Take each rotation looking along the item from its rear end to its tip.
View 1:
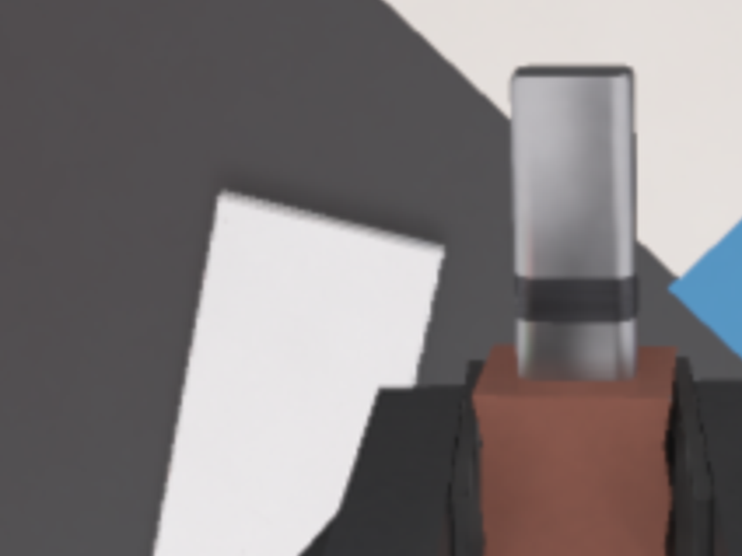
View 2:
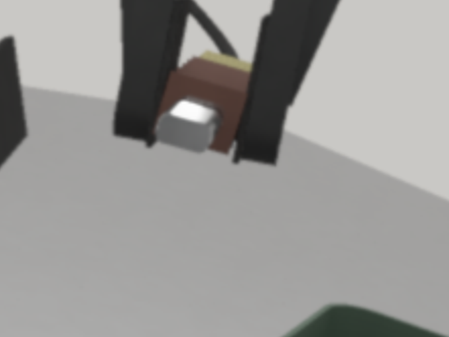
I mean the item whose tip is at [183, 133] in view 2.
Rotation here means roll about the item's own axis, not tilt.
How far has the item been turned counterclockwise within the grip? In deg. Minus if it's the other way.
5.4
